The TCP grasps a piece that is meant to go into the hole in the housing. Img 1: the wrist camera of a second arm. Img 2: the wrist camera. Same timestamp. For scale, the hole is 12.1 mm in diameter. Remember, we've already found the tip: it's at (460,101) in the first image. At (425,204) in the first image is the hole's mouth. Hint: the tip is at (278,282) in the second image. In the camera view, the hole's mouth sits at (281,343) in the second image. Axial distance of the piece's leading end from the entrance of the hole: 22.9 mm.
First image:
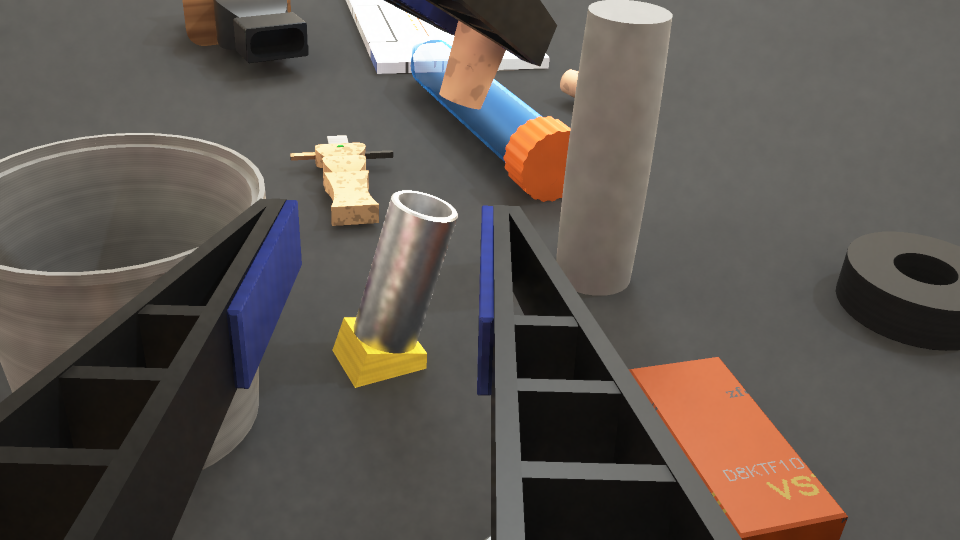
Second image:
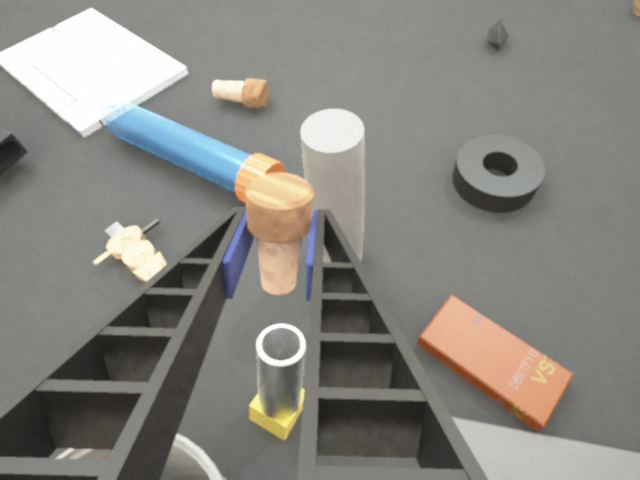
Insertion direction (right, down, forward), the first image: [-0.30, 0.87, 0.39]
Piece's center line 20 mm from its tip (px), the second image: (279,222)
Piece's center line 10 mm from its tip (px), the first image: (476,54)

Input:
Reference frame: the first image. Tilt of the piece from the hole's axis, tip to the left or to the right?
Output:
Left
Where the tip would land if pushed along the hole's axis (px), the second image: (277,333)

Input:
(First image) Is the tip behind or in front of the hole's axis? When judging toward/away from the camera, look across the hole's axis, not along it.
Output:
Behind

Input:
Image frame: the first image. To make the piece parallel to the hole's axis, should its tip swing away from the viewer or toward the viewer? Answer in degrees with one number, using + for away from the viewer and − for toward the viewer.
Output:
4

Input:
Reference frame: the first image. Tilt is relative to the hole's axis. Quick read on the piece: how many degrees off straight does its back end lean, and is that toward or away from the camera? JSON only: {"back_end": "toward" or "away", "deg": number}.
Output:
{"back_end": "away", "deg": 4}
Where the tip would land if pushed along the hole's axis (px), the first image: (429,199)
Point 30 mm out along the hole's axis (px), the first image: (466,71)
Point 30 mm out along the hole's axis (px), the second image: (283,274)

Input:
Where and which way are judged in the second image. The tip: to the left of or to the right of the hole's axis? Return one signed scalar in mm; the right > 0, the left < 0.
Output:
-1

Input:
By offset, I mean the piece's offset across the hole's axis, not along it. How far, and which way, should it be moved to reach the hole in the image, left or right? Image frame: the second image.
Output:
1 mm right
